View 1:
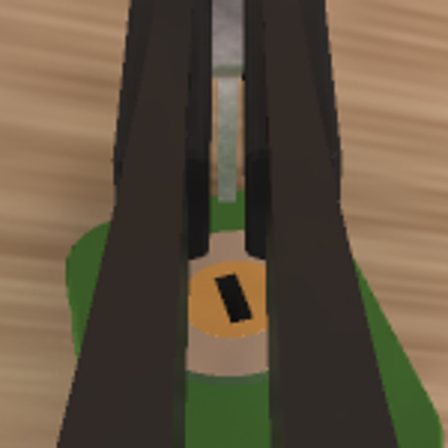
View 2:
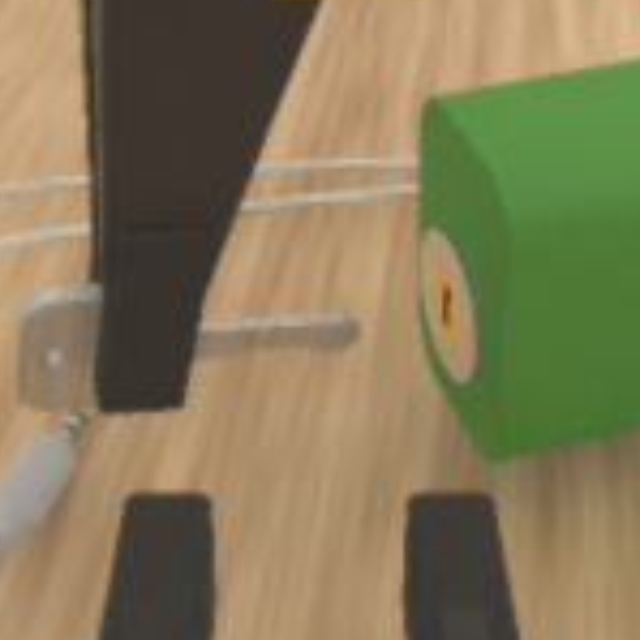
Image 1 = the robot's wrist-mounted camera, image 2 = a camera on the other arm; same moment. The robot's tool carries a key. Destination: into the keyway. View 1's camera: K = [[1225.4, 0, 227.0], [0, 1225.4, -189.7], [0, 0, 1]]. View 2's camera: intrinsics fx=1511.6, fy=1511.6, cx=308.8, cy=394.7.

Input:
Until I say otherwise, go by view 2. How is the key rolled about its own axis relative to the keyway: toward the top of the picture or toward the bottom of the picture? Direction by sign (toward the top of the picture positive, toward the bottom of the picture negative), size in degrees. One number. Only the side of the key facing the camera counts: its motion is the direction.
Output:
-16
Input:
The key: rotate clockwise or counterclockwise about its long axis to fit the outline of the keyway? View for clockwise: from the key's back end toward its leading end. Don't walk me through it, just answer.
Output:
Counterclockwise
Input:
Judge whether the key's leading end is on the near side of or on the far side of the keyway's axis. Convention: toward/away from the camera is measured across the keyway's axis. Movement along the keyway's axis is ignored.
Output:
Far side
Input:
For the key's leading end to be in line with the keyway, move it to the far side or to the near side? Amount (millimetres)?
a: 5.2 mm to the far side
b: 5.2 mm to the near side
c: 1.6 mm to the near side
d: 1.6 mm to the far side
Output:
c
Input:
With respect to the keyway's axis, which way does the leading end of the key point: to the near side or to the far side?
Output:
Far side
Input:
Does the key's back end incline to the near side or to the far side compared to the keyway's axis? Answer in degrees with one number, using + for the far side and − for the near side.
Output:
-5
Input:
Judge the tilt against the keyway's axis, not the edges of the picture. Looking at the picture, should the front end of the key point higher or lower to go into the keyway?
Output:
higher
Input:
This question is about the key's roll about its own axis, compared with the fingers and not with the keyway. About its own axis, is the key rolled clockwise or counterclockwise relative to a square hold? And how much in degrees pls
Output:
0°
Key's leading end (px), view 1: (227, 194)
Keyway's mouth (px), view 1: (233, 298)
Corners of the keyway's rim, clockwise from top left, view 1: (214, 278), (235, 273), (253, 318), (231, 324)
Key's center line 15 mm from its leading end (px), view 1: (227, 105)
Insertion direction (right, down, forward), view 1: [0.06, 0.93, 0.36]
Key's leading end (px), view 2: (359, 331)
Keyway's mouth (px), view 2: (446, 306)
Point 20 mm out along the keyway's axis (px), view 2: (329, 331)
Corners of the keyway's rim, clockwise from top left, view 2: (443, 280), (450, 290), (449, 332), (443, 322)
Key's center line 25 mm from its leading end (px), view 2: (208, 341)
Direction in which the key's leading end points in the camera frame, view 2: [0.96, -0.07, 0.28]
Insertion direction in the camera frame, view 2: [0.96, -0.21, 0.19]
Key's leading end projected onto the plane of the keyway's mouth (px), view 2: (445, 313)
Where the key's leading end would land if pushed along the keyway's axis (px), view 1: (234, 287)
